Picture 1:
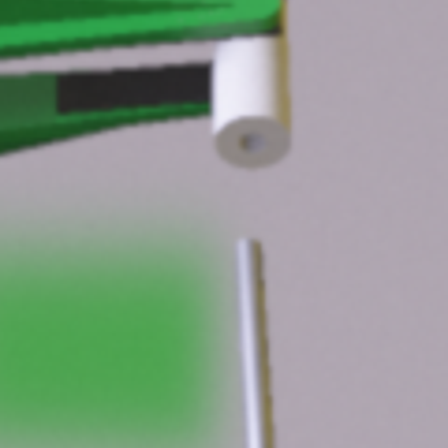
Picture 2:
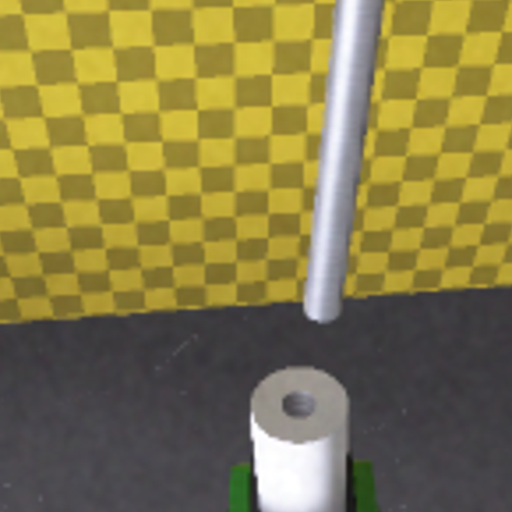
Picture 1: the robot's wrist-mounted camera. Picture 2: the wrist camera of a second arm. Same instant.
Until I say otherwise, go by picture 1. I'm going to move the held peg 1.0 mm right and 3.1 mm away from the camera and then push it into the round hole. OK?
Not yet. That move goes the wrong way. Tilt the held peg's tail end 3° left and 6° towards the camera, pivoting on its tip. Move the held peg 1.0 mm right and 3.1 mm towards the camera. Then guide it straight in.
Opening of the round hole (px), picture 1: (252, 142)
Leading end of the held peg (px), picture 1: (248, 246)
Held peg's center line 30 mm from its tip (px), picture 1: (258, 418)
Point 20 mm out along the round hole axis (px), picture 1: (254, 239)
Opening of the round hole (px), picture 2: (299, 404)
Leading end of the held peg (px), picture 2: (322, 308)
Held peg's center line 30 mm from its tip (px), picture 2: (351, 76)
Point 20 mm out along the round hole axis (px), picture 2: (295, 297)
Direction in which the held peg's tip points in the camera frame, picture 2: [-0.08, 0.68, 0.73]
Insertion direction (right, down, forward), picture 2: [0.02, 0.65, 0.76]
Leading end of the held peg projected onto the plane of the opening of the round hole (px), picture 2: (322, 409)
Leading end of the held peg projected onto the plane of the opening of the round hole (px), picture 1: (247, 155)
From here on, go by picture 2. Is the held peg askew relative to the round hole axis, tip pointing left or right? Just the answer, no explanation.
Left
